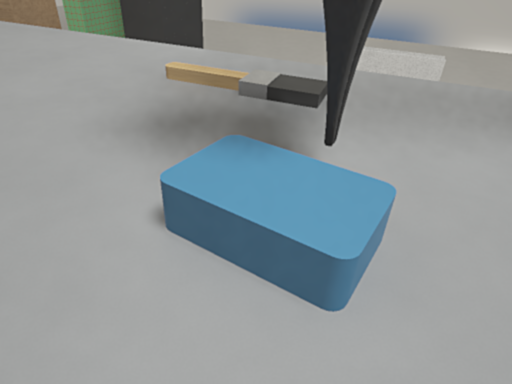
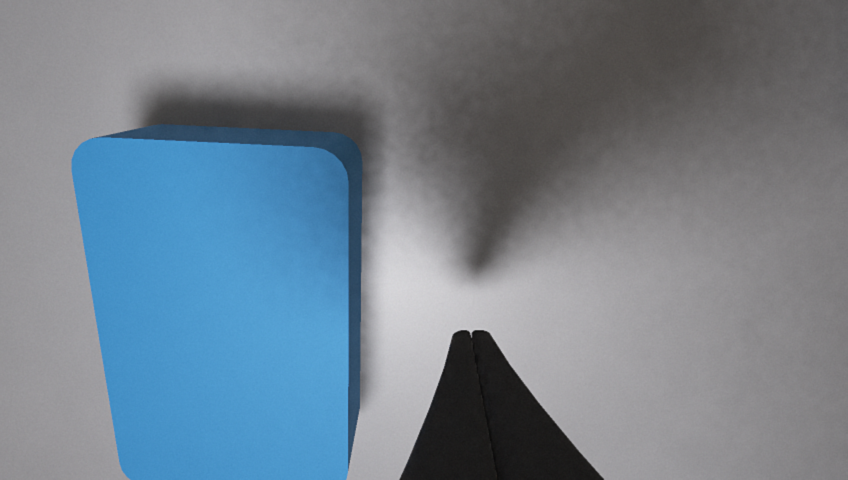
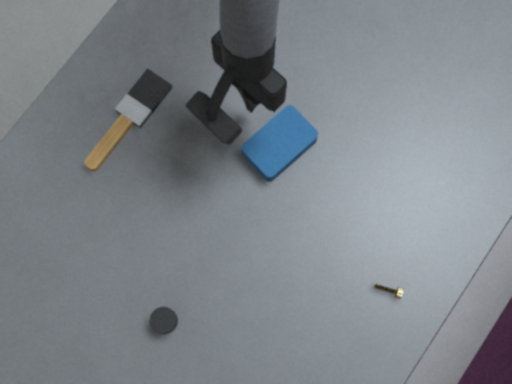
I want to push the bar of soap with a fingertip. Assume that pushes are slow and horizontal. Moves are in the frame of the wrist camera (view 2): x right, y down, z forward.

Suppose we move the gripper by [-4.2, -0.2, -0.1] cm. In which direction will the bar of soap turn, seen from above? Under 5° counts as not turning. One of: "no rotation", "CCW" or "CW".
no rotation
